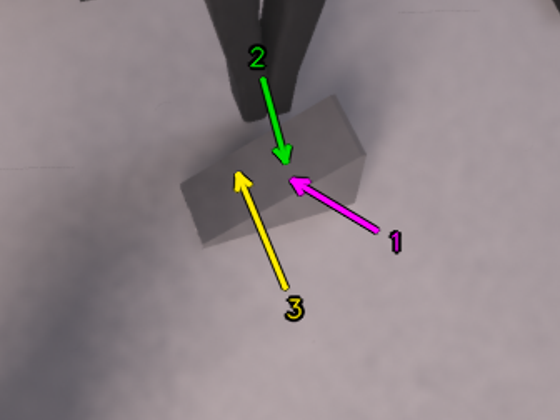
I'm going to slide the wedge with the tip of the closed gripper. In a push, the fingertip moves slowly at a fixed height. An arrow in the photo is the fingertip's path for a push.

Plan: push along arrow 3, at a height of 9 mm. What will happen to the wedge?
It slides, and turns clockwise by about 50° (seen from above).
